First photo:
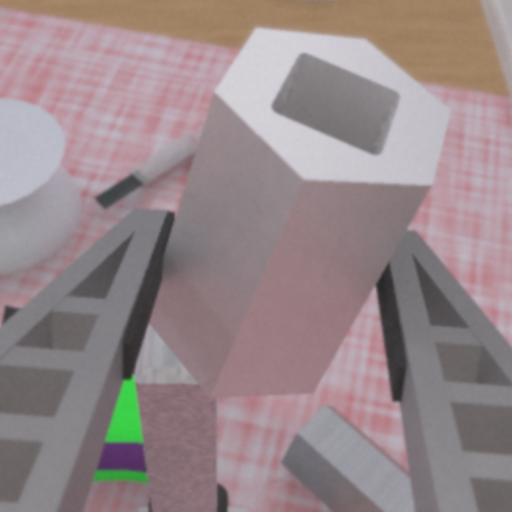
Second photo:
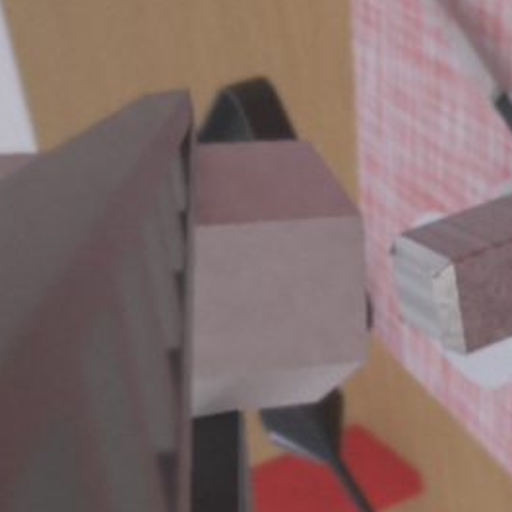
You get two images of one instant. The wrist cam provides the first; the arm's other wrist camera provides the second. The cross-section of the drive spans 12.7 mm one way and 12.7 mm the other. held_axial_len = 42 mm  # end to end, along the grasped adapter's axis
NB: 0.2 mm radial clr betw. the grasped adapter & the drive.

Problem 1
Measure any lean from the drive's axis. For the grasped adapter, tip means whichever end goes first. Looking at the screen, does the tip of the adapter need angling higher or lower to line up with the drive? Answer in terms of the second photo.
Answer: Higher
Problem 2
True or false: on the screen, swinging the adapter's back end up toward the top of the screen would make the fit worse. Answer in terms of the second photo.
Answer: True
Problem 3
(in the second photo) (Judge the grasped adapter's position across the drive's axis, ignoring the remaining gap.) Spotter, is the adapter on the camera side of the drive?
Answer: Yes
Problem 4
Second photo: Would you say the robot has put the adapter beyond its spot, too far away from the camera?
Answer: No
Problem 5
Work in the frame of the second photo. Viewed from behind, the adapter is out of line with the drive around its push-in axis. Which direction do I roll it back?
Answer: Counterclockwise
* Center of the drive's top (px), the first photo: (176, 341)
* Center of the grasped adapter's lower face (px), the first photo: (244, 318)
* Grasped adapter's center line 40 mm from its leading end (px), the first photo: (333, 113)
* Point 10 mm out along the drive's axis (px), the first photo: (174, 306)
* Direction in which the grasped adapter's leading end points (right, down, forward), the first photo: [-0.27, 0.72, 0.64]
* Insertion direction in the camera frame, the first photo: [-0.05, 0.70, 0.72]
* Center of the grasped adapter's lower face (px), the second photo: (315, 270)
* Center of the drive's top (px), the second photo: (415, 298)
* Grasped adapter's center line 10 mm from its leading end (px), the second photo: (230, 277)
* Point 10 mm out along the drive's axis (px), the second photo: (344, 325)
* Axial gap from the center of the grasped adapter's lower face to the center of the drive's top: 15 mm
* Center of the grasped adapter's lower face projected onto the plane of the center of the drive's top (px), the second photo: (426, 230)
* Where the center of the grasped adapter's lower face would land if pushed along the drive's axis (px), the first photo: (242, 369)
